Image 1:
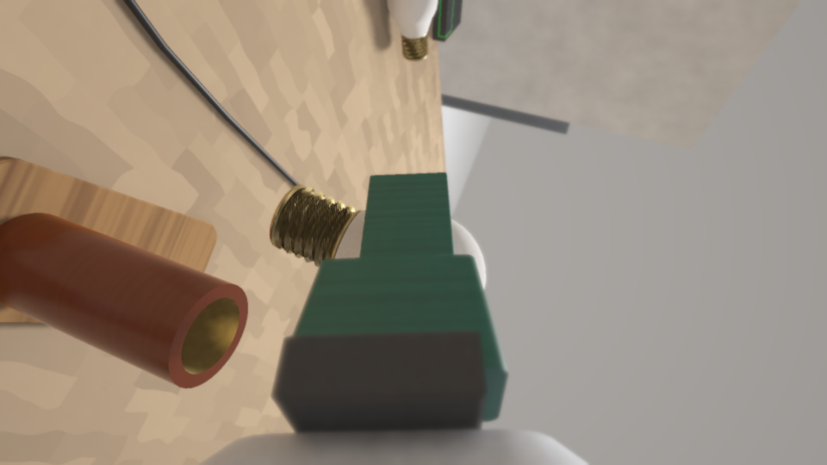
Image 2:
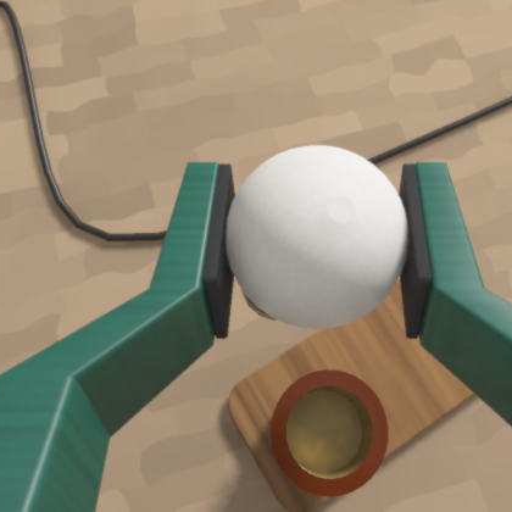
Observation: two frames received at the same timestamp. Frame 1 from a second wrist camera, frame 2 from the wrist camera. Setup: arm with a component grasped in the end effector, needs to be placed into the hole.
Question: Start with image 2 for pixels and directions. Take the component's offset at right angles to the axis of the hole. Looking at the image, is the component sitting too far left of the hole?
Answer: Yes

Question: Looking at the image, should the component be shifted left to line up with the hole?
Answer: No

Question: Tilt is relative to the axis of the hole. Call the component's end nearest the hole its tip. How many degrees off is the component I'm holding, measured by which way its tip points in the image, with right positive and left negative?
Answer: -10°

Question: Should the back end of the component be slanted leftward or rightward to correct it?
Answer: It should be slanted leftward.

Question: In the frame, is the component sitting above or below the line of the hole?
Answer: Above
